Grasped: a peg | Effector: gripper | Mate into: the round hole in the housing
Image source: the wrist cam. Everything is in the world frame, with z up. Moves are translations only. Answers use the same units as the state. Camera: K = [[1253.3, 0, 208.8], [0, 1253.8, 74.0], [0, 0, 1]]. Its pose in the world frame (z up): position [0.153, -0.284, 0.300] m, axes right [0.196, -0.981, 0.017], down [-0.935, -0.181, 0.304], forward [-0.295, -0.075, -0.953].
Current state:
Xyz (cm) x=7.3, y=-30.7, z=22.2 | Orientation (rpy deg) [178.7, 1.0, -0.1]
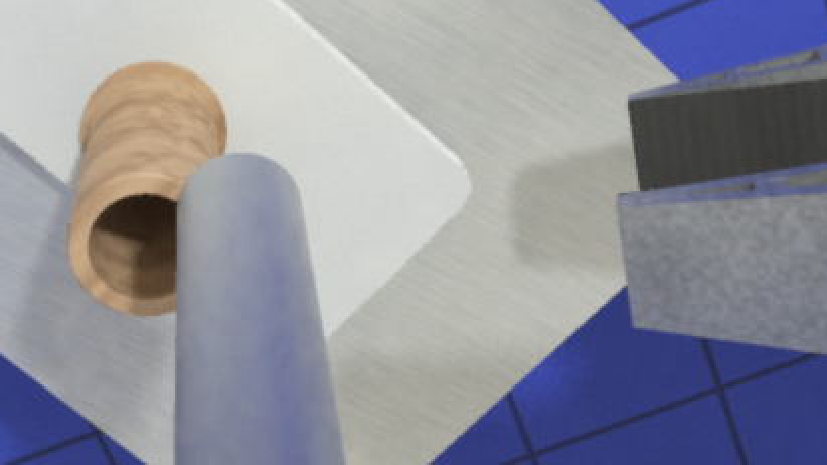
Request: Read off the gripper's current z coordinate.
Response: 22.2
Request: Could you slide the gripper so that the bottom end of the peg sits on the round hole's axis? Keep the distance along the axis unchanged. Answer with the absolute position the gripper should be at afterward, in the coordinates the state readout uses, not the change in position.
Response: x=5.8, y=-29.5, z=22.2
